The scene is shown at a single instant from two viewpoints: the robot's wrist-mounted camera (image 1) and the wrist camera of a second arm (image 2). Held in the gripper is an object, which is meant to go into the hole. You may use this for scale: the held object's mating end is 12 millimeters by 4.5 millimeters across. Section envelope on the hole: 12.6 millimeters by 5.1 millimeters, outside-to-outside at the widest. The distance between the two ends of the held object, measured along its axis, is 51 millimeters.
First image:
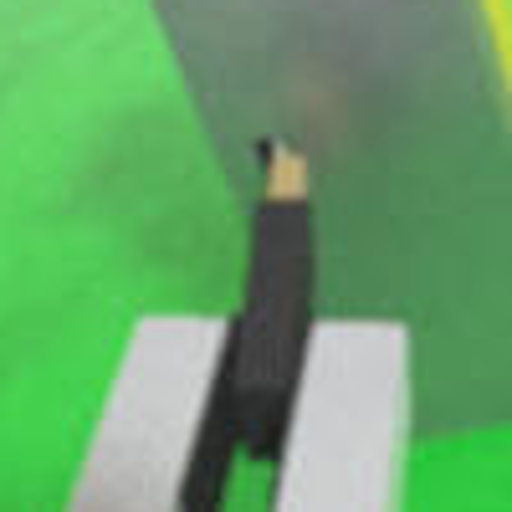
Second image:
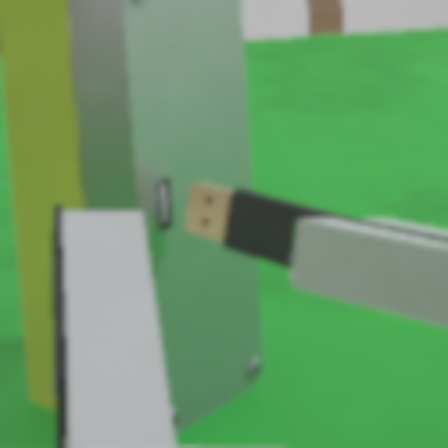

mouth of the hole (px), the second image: (164, 205)
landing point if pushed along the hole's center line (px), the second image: (171, 201)
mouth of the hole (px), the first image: (281, 171)
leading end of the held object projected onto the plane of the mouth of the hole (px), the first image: (297, 166)
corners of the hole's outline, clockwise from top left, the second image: (155, 183), (169, 177), (172, 226), (159, 232)
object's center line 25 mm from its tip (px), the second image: (282, 232)
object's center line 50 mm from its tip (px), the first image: (269, 420)

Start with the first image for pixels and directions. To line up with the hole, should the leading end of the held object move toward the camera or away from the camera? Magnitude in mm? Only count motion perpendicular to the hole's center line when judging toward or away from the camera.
away, 2 mm

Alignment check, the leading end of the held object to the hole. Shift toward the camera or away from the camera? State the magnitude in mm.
away, 2 mm

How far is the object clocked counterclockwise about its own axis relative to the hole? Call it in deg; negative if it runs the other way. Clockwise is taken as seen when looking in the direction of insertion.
-15.8
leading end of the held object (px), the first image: (291, 188)
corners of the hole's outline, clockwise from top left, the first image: (252, 141), (282, 133), (309, 200), (280, 207)
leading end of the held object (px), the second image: (193, 205)
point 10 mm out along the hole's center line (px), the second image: (196, 212)

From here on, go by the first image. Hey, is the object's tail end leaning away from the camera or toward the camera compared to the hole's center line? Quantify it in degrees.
away, 2.4 deg
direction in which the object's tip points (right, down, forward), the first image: [-0.08, -0.49, 0.87]
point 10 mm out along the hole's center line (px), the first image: (271, 204)
